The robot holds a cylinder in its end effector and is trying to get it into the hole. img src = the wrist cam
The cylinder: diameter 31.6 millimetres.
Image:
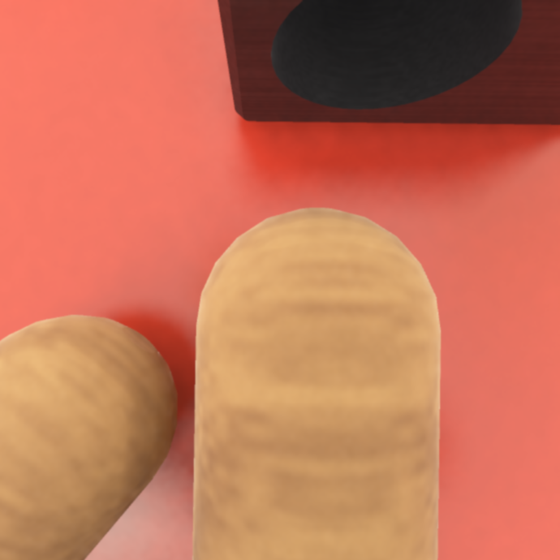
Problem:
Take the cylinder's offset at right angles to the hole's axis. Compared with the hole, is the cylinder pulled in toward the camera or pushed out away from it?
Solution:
Pulled in
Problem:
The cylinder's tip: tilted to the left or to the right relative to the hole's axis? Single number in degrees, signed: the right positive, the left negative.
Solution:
1
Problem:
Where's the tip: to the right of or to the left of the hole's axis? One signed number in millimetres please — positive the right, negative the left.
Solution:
-9.3
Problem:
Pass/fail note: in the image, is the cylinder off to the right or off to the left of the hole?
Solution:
Off to the left
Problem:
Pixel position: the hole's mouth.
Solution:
[385, 55]
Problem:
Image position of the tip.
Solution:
[315, 212]
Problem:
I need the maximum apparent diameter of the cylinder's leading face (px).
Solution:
46 px
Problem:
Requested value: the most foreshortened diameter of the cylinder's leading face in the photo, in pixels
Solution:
10 px
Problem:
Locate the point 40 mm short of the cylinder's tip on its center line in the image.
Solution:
[311, 506]
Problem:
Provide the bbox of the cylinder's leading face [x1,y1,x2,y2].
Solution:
[293, 207, 339, 217]
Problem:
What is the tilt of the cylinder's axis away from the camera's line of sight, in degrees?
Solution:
78°
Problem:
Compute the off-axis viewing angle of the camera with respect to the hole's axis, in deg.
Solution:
59°
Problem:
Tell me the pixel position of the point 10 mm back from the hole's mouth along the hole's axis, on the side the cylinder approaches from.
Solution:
[385, 126]
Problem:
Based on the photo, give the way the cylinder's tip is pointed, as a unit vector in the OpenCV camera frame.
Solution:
[0.02, -1.00, 0.00]
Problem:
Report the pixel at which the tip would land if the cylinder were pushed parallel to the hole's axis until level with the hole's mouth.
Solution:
[316, 51]
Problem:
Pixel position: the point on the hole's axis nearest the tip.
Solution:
[384, 214]
